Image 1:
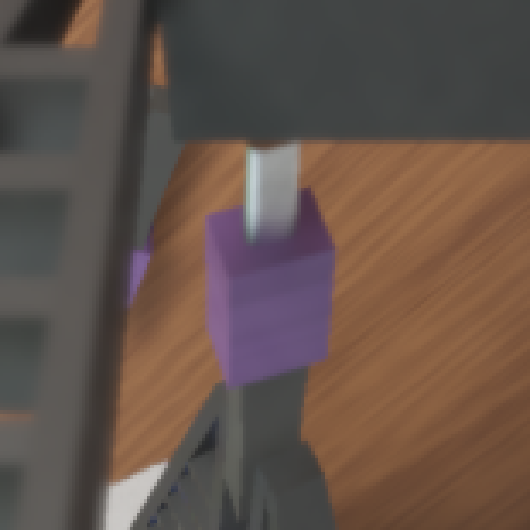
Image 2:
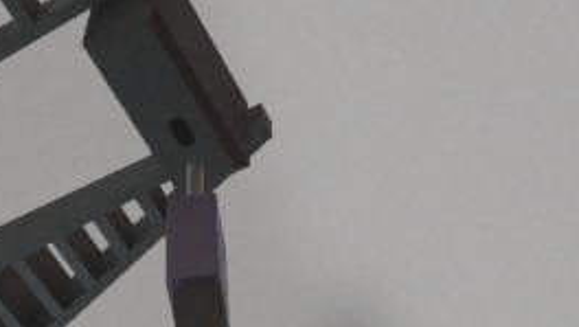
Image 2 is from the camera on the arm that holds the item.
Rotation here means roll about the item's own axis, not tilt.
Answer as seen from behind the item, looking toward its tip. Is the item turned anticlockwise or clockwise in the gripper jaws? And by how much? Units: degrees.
8° anticlockwise

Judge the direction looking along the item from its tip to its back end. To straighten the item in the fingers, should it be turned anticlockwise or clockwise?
Anticlockwise

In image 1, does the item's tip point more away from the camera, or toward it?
Toward

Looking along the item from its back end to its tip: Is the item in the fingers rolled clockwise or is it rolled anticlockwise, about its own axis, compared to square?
Anticlockwise
